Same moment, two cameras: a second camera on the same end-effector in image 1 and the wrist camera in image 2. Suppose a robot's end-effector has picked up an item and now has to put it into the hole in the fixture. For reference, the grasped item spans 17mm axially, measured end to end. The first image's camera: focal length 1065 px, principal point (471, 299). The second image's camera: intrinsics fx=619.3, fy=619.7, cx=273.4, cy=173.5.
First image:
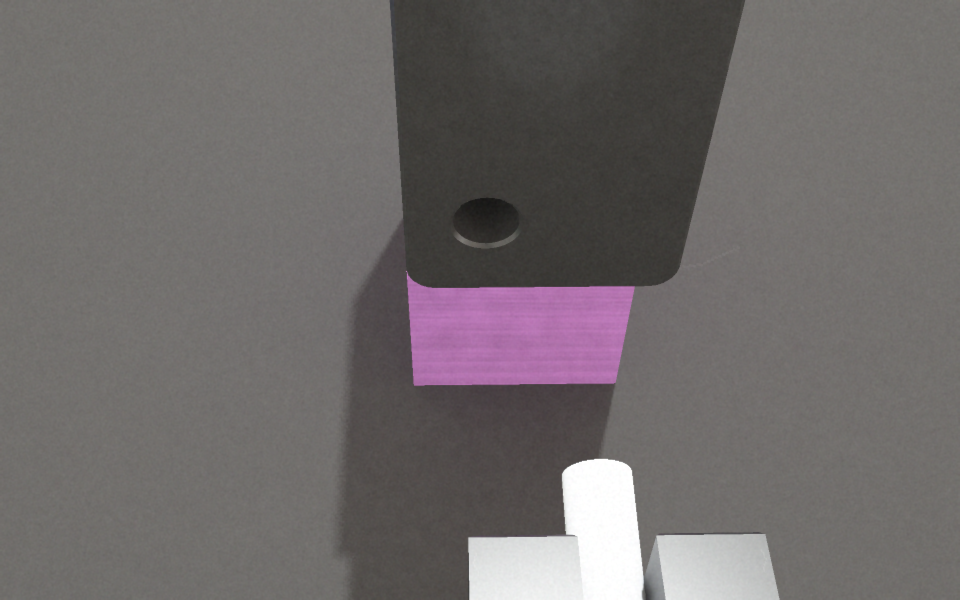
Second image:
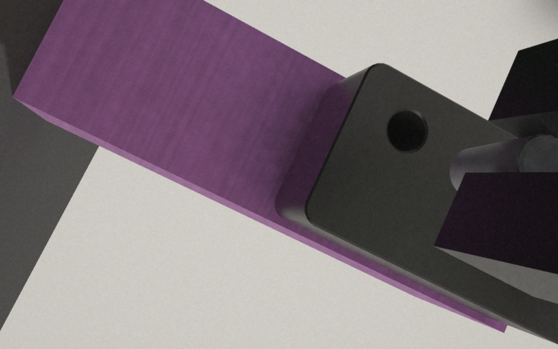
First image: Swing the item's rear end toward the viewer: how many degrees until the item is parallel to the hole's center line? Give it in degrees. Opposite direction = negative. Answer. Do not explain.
5
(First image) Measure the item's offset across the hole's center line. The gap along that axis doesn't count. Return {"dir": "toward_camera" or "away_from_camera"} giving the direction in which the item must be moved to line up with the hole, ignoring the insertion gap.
{"dir": "toward_camera"}
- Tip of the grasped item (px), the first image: (596, 474)
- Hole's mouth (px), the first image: (486, 223)
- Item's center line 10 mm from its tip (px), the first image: (605, 574)
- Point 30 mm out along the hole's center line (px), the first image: (494, 450)
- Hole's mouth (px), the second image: (407, 130)
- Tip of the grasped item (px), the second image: (473, 172)
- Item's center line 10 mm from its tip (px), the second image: (512, 168)
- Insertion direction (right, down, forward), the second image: [-0.22, 0.01, 0.98]
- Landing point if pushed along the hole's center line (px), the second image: (381, 175)
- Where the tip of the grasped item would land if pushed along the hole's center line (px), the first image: (571, 229)
